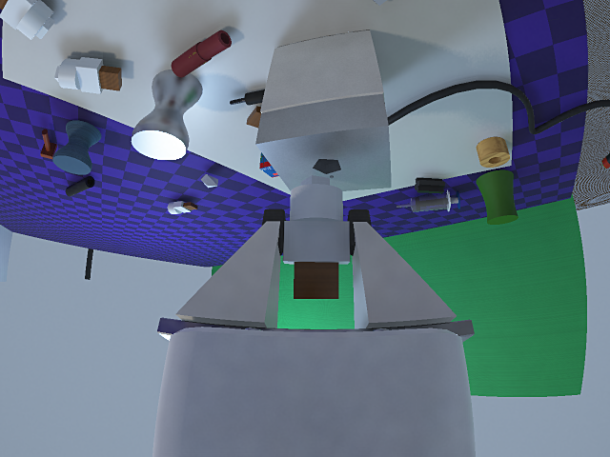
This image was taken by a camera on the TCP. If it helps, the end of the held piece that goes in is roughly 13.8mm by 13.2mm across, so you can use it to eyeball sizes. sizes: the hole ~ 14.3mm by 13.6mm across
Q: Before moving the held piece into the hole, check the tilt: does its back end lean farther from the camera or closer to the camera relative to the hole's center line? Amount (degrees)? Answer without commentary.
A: Farther, 5 deg
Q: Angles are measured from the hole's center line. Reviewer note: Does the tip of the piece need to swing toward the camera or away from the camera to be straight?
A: The tip needs to swing 5° away from the camera.
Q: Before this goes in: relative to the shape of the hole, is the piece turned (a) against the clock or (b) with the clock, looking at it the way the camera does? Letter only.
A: b
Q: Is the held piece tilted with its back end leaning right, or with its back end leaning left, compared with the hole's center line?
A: Right
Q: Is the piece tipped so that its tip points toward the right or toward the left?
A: Its tip points toward the left.
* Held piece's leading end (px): (316, 181)
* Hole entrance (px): (327, 166)
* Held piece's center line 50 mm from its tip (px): (316, 290)
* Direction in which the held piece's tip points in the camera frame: [0.01, -0.97, 0.26]
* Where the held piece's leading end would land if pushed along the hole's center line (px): (317, 165)
